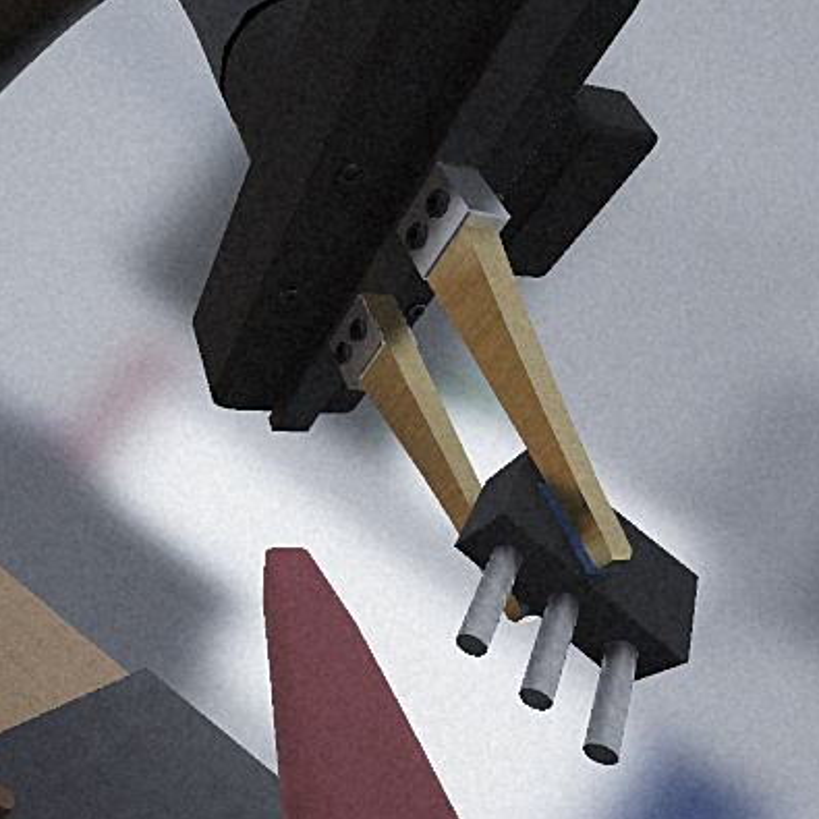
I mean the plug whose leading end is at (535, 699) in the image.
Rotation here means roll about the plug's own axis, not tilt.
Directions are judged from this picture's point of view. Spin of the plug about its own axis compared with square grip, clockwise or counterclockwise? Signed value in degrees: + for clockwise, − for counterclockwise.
5
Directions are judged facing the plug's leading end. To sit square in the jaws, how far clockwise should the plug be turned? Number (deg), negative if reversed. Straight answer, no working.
-5
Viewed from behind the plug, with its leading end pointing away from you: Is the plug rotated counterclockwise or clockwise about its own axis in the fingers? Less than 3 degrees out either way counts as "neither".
counterclockwise
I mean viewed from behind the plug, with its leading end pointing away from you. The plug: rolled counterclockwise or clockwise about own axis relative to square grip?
counterclockwise
